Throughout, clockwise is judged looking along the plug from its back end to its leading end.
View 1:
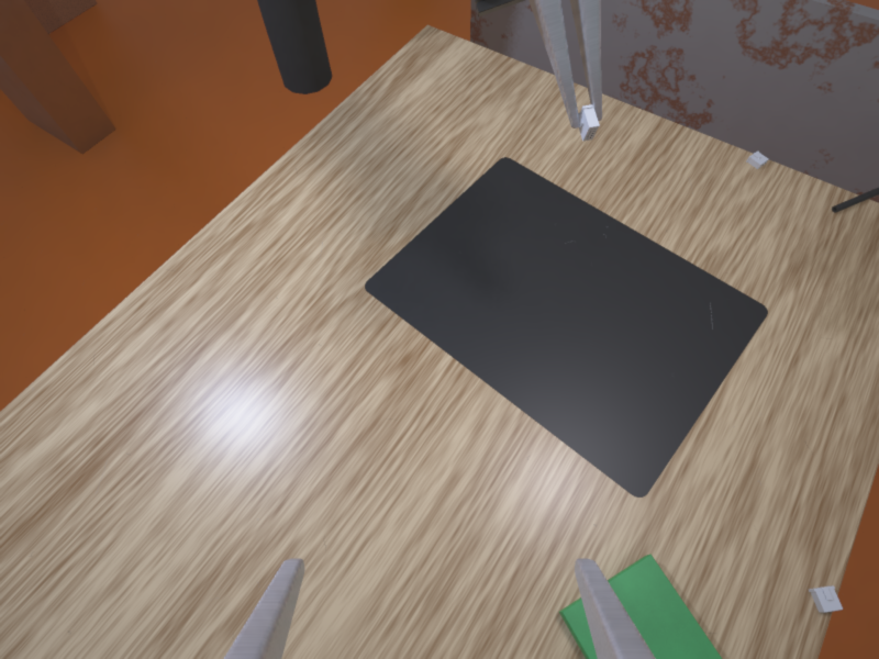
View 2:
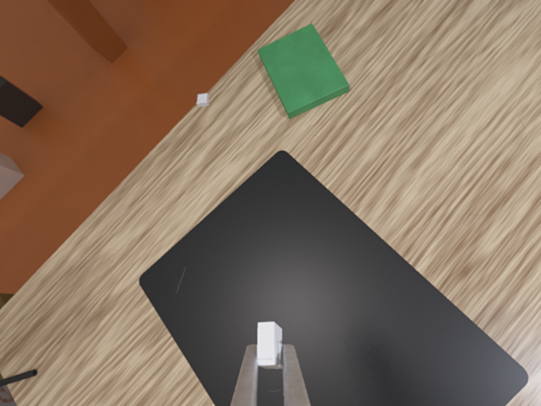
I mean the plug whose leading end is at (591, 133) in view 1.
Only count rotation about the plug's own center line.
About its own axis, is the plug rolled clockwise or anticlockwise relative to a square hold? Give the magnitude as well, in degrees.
anticlockwise, 14 degrees
